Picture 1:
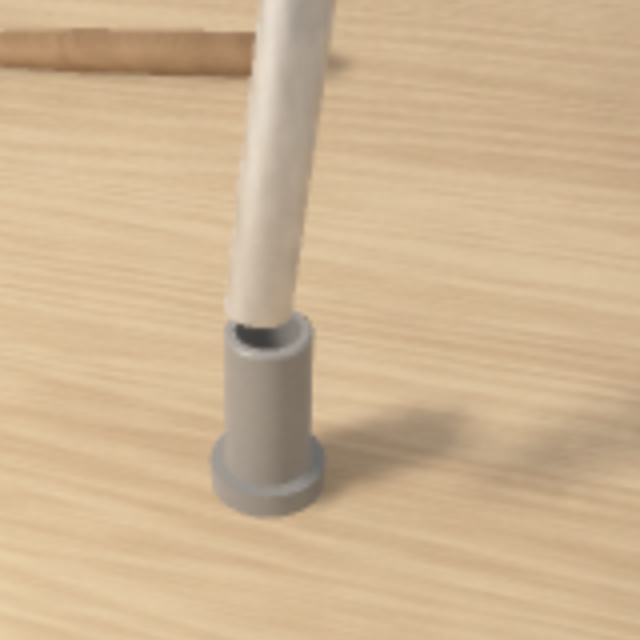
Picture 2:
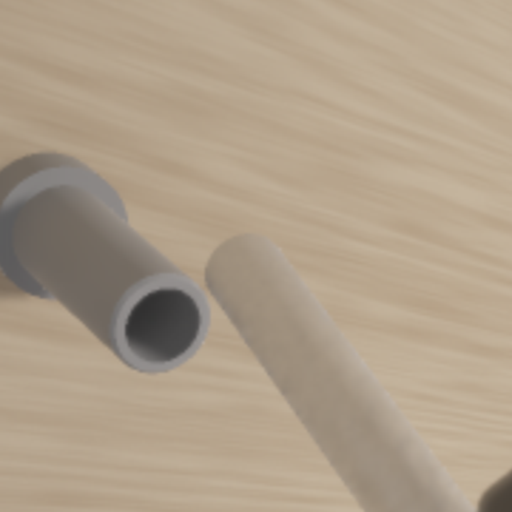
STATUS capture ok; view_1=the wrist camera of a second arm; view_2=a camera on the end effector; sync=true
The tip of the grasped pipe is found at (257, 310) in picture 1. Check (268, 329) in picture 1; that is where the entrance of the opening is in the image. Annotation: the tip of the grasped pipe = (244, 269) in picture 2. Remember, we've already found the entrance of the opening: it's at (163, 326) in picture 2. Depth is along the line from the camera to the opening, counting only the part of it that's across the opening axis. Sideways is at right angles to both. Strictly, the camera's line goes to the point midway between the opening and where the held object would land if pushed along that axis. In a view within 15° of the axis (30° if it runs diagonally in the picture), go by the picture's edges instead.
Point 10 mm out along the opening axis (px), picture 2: (214, 372)
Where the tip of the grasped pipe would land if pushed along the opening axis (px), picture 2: (181, 218)
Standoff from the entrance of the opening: 11.4 mm

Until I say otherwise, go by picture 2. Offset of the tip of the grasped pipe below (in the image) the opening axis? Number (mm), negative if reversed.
-9.5

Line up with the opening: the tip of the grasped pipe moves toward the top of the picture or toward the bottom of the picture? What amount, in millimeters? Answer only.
9.5 mm down

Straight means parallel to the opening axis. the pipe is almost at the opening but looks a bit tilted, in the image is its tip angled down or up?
its tip is angled up.

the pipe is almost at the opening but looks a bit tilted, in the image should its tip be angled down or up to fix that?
its tip should be angled down.
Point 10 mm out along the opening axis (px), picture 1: (268, 263)
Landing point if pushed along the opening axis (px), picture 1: (257, 388)

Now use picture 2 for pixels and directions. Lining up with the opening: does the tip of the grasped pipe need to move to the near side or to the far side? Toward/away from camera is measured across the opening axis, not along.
Far side
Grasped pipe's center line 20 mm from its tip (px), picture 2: (337, 398)

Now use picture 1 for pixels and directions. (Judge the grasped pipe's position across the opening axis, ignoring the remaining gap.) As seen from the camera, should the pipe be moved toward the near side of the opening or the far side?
far
